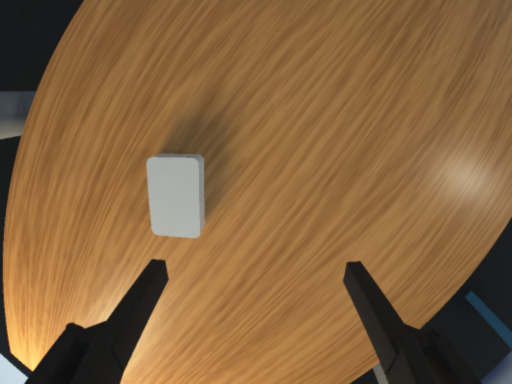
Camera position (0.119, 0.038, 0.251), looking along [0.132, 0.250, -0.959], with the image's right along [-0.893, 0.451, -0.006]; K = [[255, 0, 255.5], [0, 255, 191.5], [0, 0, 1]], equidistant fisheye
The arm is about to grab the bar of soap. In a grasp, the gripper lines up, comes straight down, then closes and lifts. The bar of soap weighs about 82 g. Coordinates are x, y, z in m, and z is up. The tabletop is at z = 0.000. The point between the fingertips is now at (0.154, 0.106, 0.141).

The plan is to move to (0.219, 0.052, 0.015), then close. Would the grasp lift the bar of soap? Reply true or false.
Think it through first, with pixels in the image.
Open fingertips: (131, 180) and (220, 181)
Their height above the table: 0.015 m
Way in: clear.
The fingers overlap it by 0.009 m from their tips.
Width at the pads: 0.052 m
Once gripped, the pads press on it head-on.
Weight: about 82 g
Center of mass: (176, 195), 0.016 m horizontally from the middle of where it's gripped
The pads can hold that.
Answer: true

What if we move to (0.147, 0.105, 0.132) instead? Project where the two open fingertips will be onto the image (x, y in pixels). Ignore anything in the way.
(179, 255) and (350, 256)

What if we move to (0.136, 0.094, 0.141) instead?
(180, 240) and (368, 240)

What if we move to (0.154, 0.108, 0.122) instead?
(177, 255) and (336, 257)

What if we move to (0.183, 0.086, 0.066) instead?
(155, 211) and (273, 213)

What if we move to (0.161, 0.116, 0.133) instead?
(171, 280) and (335, 282)

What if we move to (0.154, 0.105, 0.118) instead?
(176, 248) and (333, 249)

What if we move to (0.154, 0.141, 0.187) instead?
(185, 378) and (386, 369)

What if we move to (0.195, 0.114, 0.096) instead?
(149, 262) and (276, 268)
